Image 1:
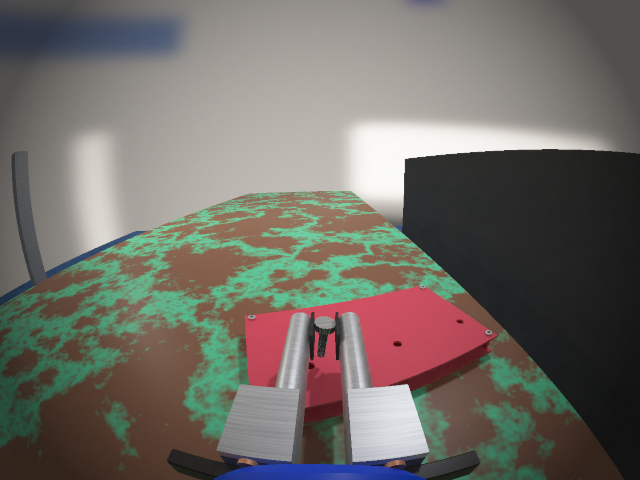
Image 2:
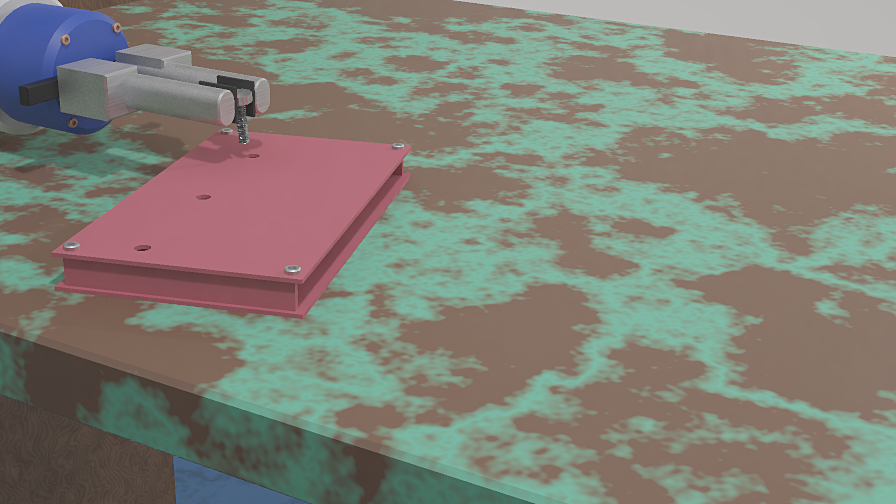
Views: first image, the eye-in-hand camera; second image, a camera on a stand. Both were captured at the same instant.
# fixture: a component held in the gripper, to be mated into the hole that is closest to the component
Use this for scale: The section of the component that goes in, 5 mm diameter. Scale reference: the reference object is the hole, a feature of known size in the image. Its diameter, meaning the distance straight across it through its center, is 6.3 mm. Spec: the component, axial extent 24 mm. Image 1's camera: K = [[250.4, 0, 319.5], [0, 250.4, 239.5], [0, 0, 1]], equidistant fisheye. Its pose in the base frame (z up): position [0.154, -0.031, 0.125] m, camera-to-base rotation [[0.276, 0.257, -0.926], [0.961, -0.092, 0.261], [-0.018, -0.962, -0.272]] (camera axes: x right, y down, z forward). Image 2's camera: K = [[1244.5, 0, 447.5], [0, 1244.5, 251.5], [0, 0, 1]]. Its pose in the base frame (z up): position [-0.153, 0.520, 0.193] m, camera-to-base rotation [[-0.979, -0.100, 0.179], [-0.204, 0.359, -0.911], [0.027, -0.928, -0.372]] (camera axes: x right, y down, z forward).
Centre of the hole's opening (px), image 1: [309, 365]
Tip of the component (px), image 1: [320, 354]
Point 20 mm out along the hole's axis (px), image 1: [308, 340]
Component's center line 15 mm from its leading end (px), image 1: [323, 335]
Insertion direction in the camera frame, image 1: [0.02, 0.96, 0.27]
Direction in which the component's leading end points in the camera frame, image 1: [-0.10, 0.96, 0.28]
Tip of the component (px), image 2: [244, 141]
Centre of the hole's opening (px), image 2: [252, 155]
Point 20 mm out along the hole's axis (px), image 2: [251, 114]
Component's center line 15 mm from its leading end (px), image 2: [240, 111]
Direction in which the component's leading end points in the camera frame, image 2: [0.03, 0.89, 0.46]
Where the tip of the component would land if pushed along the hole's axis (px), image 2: [244, 159]
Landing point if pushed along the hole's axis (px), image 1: [320, 365]
